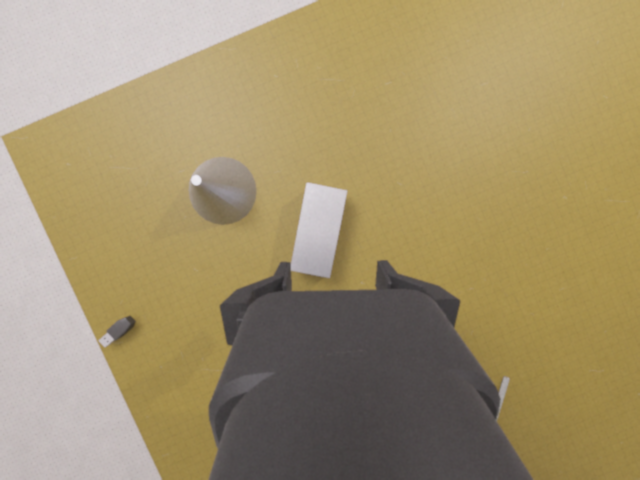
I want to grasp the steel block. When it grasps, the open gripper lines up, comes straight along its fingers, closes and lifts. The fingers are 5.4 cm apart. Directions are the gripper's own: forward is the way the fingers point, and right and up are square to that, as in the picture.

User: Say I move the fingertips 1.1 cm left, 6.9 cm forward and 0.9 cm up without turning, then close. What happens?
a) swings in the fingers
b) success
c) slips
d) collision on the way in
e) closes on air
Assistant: b

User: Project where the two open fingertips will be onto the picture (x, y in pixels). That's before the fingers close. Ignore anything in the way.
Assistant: [285, 226] and [346, 225]

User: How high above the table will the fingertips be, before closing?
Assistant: 0.9 cm
